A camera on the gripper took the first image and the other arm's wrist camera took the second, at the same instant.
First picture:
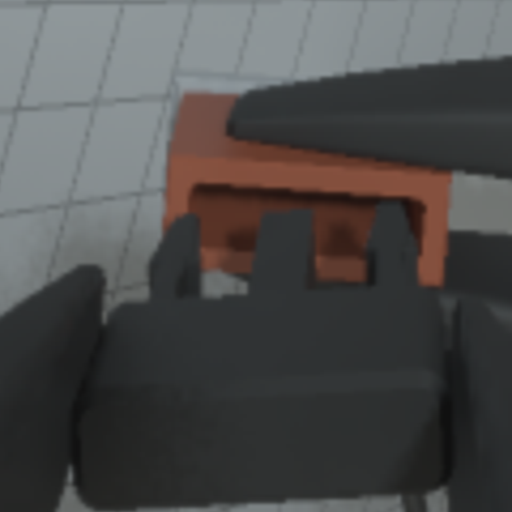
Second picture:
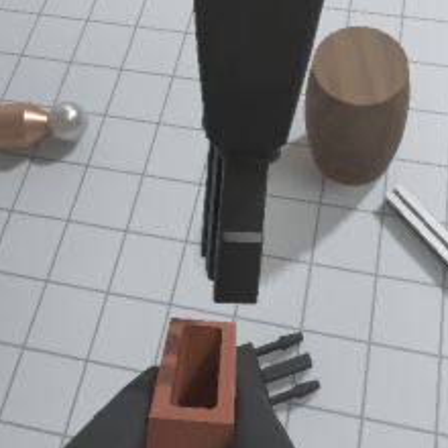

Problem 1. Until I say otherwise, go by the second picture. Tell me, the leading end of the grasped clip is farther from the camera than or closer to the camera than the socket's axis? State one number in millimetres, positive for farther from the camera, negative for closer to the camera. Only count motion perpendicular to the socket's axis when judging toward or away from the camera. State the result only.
2.0
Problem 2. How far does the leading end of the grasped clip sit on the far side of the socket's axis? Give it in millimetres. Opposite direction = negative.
2.0
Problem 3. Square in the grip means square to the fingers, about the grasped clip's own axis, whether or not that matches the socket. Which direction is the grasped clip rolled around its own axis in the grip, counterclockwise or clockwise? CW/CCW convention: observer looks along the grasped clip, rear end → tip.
counterclockwise
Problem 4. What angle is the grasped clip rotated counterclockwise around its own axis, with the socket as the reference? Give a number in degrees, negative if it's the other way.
8
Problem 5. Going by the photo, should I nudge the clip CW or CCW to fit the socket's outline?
Nudge it 8° CW.
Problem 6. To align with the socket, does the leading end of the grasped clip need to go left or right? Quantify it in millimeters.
left, 3.6 mm
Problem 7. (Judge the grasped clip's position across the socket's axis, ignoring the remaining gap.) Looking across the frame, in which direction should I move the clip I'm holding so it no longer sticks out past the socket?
To the left.
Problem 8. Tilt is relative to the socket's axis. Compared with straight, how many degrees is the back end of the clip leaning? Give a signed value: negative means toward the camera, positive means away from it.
+3°
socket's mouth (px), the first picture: (305, 222)
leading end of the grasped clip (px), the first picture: (290, 242)
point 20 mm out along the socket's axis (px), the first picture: (306, 300)
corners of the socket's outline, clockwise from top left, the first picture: (189, 181), (426, 198), (421, 263), (184, 247)
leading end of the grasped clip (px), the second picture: (226, 276)
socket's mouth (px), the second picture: (198, 362)
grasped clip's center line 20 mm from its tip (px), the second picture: (235, 160)
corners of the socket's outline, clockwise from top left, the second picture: (183, 324), (222, 327), (216, 409), (168, 405)
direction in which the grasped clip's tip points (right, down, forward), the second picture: [-0.08, 1.00, 0.03]
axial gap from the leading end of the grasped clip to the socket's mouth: 14.6 mm
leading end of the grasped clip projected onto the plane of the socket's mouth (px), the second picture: (219, 358)
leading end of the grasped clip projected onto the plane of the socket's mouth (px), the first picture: (290, 189)
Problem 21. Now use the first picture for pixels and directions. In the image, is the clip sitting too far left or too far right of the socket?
Left
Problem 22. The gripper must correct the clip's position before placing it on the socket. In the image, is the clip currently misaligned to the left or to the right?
To the left
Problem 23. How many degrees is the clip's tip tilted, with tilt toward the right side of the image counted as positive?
3°
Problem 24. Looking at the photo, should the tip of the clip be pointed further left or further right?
It should be pointed further left.
